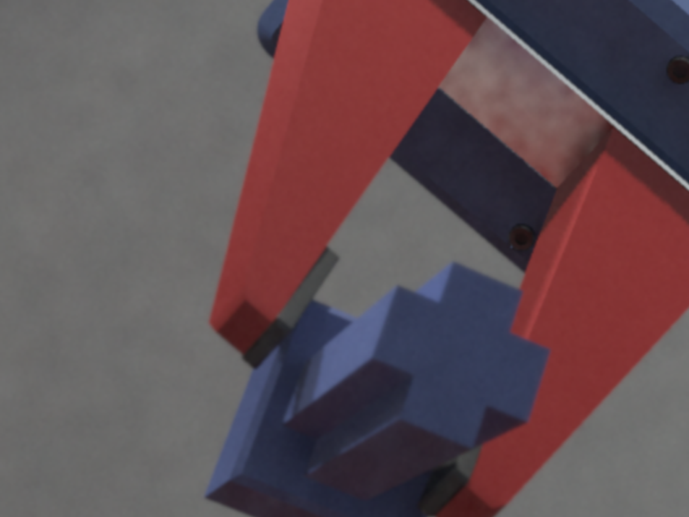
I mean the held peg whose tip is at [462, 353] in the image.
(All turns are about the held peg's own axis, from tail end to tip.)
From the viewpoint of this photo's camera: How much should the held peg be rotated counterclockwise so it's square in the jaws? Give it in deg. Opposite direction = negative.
-18
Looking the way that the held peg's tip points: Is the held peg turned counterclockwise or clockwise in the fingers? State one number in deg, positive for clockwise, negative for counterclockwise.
18
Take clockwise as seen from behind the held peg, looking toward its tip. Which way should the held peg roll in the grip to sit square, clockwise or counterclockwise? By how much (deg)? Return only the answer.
18° counterclockwise
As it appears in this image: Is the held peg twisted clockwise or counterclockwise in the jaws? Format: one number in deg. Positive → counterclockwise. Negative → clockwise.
18
